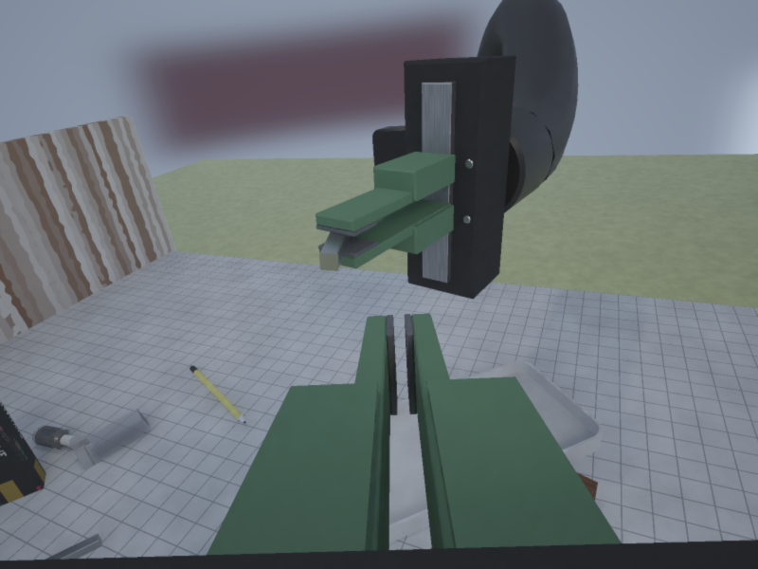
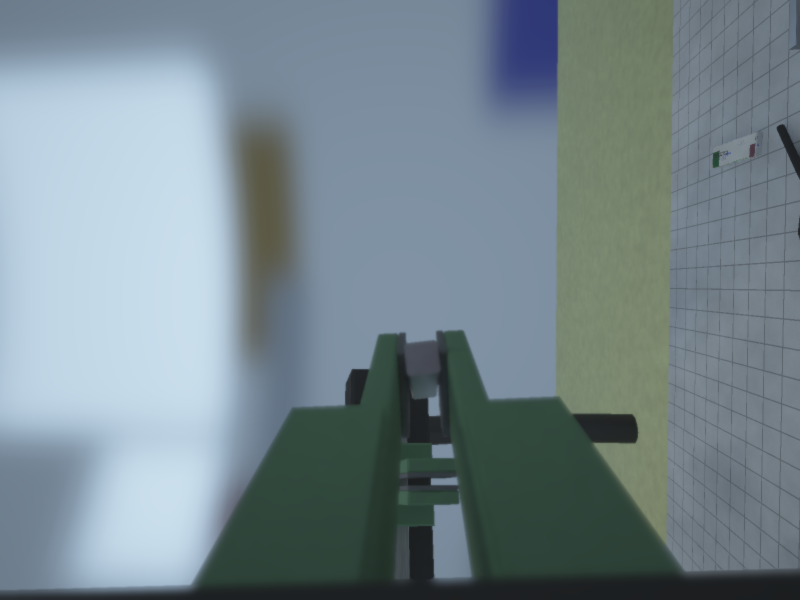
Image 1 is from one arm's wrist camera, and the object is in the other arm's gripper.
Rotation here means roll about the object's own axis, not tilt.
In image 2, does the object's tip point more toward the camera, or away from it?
away
